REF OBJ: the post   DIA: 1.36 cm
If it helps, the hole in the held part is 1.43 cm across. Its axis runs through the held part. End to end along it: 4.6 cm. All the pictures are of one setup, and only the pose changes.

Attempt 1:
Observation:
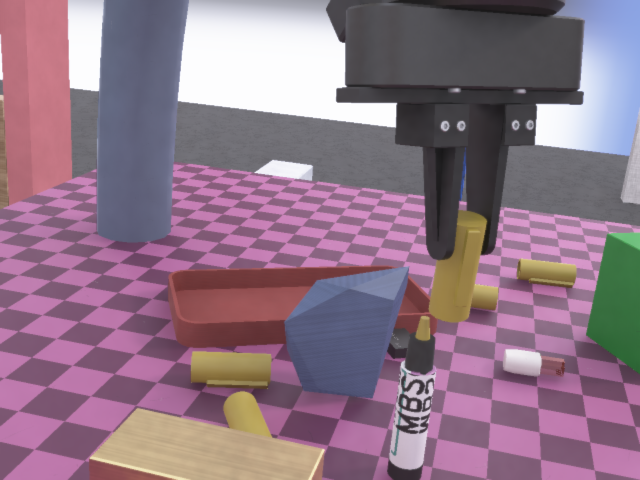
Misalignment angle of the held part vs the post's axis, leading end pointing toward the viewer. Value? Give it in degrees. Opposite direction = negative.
-6
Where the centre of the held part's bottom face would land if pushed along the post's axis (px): [446, 328]

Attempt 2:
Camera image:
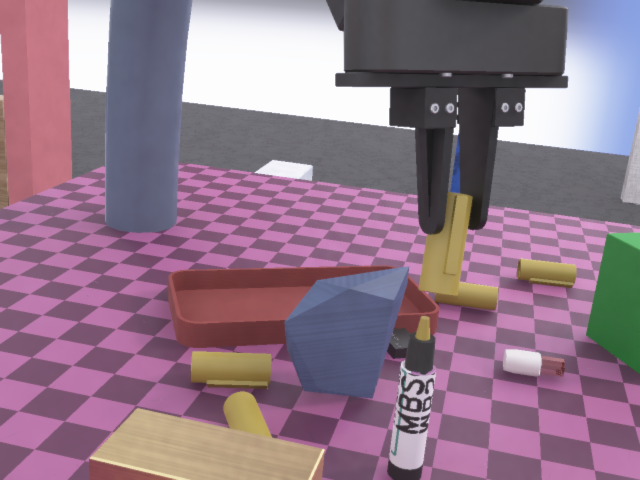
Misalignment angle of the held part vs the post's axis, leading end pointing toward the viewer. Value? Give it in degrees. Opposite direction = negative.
20
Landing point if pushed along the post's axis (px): [434, 317]

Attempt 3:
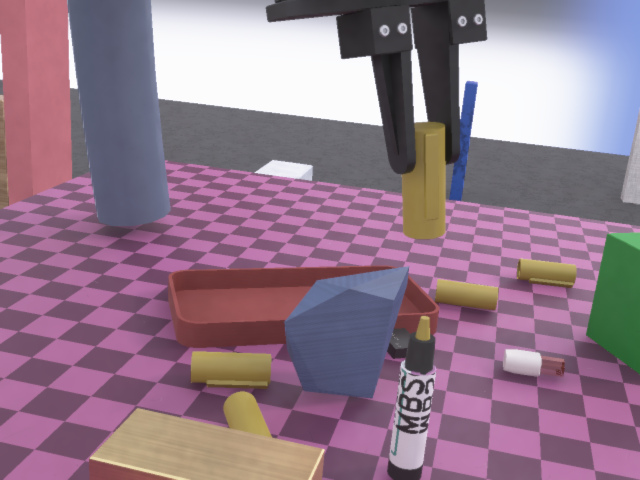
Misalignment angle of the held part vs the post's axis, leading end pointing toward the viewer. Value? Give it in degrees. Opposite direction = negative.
-3
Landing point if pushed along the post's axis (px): [411, 329]

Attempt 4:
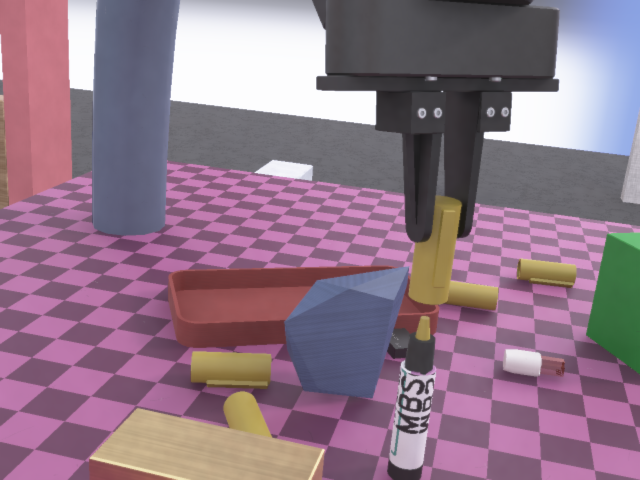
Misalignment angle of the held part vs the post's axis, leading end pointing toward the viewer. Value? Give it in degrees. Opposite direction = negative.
0
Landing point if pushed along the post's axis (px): [425, 317]

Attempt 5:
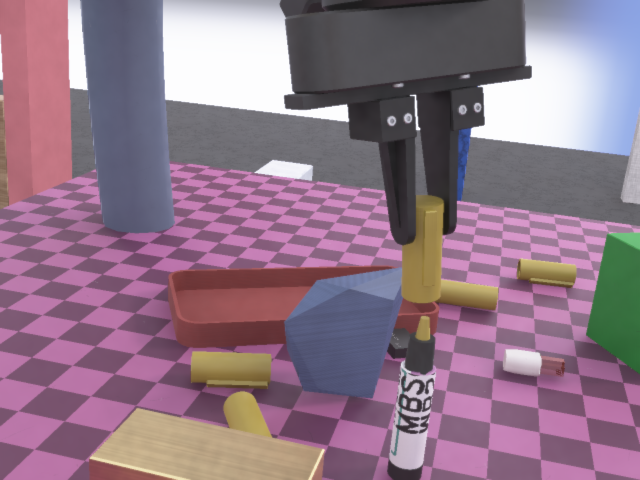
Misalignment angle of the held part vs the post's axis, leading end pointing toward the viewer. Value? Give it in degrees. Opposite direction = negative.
-4
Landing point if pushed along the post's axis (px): [418, 313]
